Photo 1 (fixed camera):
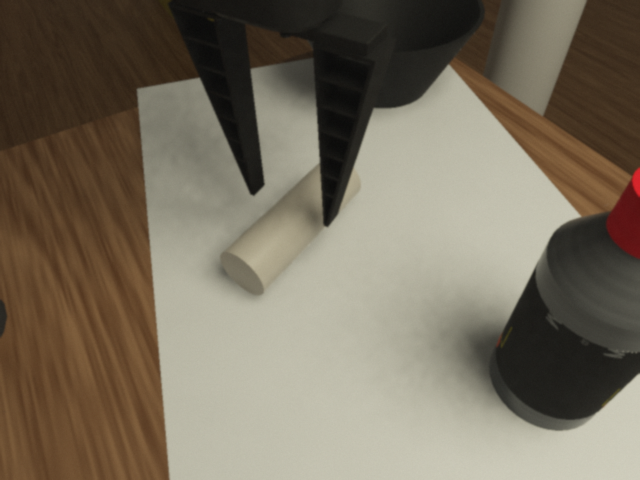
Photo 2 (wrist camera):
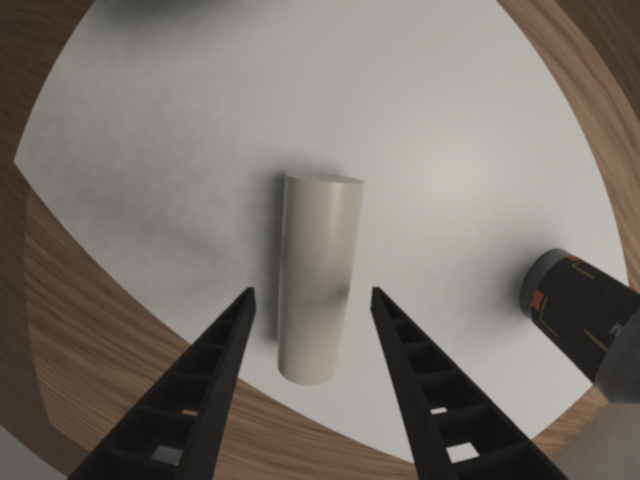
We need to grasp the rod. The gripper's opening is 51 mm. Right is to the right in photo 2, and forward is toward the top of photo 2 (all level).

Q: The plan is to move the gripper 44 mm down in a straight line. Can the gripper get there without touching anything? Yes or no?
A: No
